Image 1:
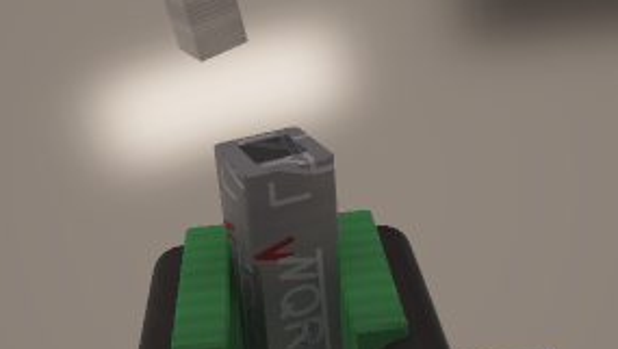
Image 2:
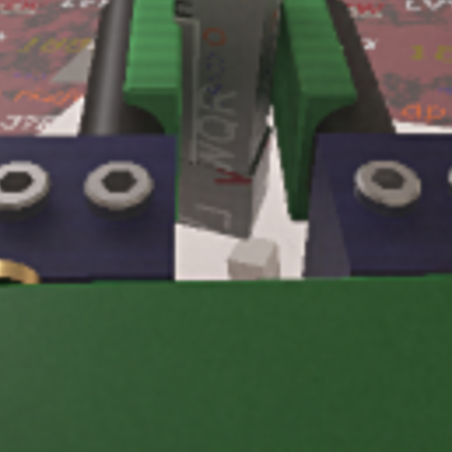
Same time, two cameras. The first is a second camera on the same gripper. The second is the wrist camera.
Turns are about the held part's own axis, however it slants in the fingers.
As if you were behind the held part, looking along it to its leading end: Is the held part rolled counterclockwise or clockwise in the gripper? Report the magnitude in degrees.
19° clockwise
